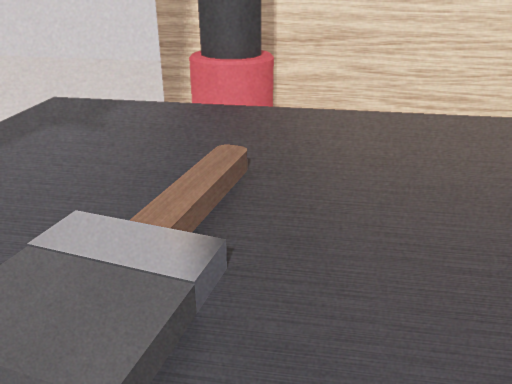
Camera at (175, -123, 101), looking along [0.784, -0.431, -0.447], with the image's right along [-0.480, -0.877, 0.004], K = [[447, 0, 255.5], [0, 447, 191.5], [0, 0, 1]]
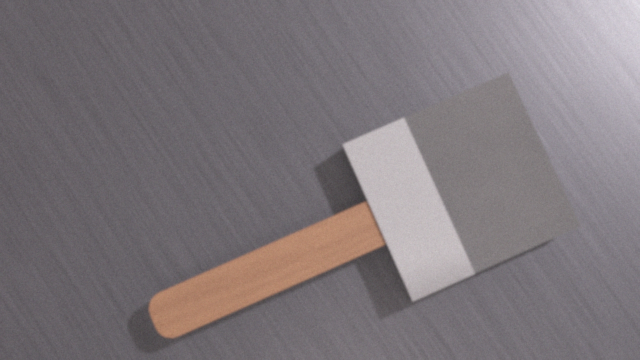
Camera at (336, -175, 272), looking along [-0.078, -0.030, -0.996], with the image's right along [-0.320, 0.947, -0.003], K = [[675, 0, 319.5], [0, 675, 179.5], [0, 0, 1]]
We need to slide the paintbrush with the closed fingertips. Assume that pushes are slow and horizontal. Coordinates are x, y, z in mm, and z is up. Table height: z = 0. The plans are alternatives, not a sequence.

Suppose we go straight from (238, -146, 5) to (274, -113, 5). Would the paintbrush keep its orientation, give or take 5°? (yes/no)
no

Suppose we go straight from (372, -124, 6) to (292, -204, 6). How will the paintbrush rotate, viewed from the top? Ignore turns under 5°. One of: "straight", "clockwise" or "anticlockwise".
clockwise

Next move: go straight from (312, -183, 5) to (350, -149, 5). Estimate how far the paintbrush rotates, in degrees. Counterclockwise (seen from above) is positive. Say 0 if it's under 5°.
29

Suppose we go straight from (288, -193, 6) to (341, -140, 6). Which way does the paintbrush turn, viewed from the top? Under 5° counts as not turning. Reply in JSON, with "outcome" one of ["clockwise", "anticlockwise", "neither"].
{"outcome": "anticlockwise"}

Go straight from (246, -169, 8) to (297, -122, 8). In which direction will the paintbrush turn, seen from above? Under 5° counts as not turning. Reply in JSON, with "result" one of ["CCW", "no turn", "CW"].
{"result": "CW"}

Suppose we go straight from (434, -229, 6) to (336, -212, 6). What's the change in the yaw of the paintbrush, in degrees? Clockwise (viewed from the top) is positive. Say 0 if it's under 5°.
27

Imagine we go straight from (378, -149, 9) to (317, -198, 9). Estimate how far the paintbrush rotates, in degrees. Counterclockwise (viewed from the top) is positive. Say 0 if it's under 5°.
-33

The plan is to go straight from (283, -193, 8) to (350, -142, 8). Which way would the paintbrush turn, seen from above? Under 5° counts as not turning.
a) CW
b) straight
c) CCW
c

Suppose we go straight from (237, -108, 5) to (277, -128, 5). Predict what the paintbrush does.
It slides along with almost no turn.

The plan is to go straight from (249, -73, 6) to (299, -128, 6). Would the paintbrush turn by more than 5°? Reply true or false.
false
